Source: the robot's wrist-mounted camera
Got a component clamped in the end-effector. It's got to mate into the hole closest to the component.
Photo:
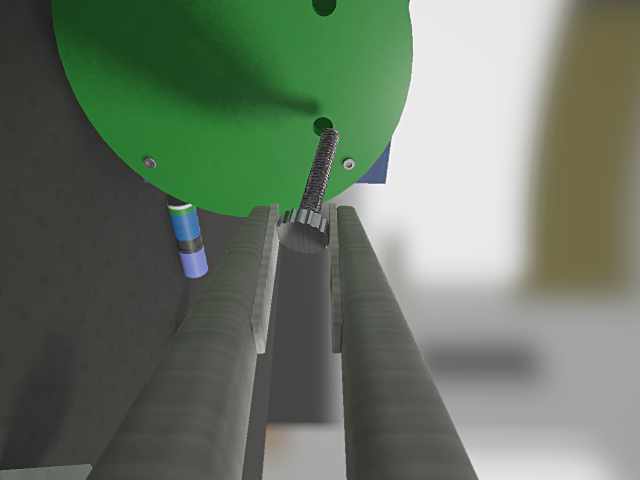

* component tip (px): [330, 134]
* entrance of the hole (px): [322, 127]
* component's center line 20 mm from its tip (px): [318, 179]
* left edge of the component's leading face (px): [321, 133]
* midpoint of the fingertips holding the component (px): [304, 217]
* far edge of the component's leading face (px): [331, 141]
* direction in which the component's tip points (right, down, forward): [0.20, -0.81, 0.55]
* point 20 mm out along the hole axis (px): [323, 153]
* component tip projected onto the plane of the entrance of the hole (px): [330, 121]
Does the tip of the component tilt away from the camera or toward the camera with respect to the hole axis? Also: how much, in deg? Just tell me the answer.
16° toward
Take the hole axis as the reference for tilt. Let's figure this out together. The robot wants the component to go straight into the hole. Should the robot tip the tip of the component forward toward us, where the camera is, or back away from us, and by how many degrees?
Back away from us, 16 degrees.
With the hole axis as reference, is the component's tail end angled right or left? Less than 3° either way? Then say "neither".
left
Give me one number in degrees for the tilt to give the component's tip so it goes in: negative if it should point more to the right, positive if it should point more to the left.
+12°
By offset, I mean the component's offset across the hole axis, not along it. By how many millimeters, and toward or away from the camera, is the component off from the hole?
2 mm toward the camera.
